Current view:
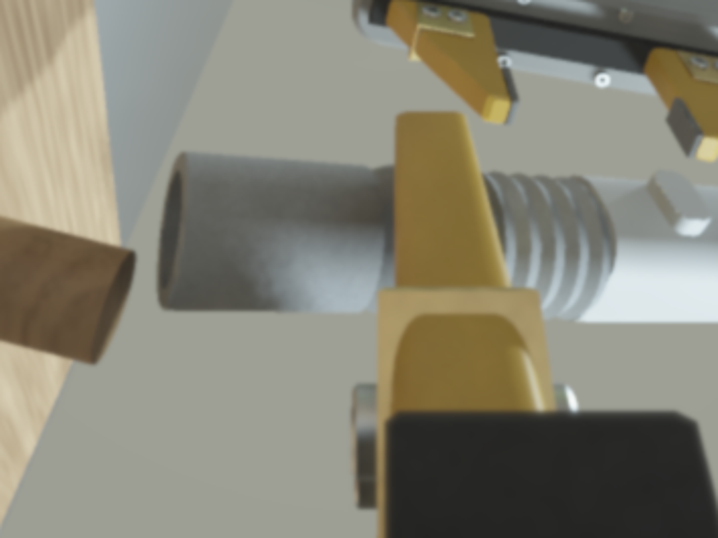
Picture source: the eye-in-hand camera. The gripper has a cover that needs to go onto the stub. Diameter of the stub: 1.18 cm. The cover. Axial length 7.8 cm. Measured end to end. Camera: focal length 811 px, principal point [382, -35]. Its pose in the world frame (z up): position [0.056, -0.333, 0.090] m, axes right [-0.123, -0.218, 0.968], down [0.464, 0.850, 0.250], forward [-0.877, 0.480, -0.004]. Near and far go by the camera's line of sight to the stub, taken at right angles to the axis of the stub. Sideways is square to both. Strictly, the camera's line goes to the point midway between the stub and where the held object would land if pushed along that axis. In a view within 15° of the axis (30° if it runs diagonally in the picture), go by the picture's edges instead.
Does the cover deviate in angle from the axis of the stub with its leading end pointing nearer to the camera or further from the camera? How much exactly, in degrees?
Nearer, 17°
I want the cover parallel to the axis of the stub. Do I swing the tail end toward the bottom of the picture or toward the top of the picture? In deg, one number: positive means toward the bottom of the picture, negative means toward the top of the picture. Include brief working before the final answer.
Leading end at [170, 228]
50 mm back along its center line: [549, 245]
If it were straight, that would be at [602, 340]
The difference has a component of 90.8 px toward the top of the picture
At about 8.59 px/mm, that's 90.8 / 8.59 = 10.6 mm
Its tail end leans asin(10.6 / 50) = 12° that way, so its leading end points toward the bottom of the picture
Answer: +12
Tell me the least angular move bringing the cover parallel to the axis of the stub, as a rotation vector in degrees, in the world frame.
[6, 20, 0]
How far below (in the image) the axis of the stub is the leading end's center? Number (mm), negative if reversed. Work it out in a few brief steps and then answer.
Leading end at [170, 228], stub at [114, 306]
Gap along the axis ≈ 3.1 mm
Pushed straight on, it lands at [143, 221]
Its miss has a component of 89.7 px toward the top of the picture
Scale that way ≈ 9.94 px/mm
Offset = 89.7 / 9.94 = 9.0 mm
Answer: -9.0
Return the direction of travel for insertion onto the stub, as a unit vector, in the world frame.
[0.00, 0.00, -1.00]
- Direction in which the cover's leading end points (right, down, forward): [-0.92, -0.16, -0.35]
